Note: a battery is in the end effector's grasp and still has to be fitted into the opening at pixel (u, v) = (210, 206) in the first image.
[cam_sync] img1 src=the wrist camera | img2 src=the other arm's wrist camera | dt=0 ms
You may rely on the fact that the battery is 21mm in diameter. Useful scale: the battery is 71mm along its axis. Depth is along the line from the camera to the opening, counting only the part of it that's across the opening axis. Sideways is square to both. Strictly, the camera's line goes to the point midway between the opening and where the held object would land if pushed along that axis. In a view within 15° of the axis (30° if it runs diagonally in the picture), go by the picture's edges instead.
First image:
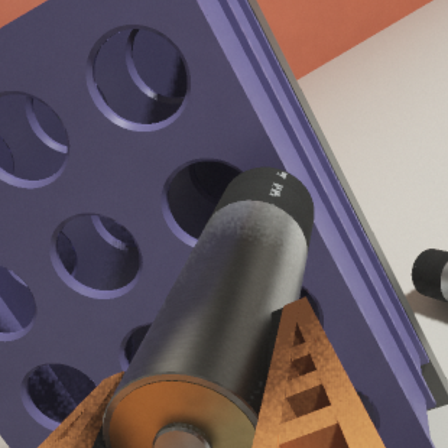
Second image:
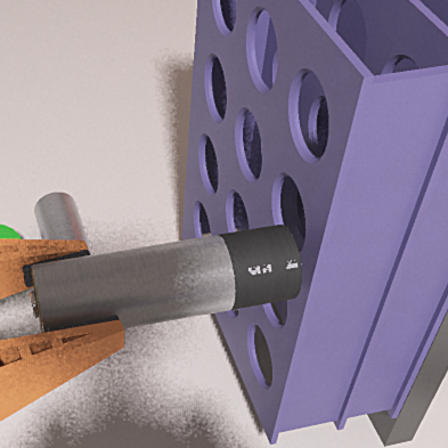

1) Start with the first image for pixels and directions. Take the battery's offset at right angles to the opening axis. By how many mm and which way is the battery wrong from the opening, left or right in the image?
12.3 mm right
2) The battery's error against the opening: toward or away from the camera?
Toward
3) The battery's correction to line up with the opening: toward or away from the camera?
Away
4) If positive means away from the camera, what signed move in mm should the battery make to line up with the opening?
+7.1 mm
